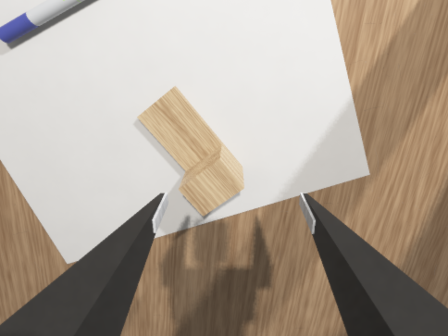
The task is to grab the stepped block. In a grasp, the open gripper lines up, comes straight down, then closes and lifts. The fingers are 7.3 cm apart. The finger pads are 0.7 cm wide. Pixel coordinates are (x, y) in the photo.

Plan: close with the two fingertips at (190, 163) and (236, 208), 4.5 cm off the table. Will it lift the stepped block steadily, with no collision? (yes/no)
yes
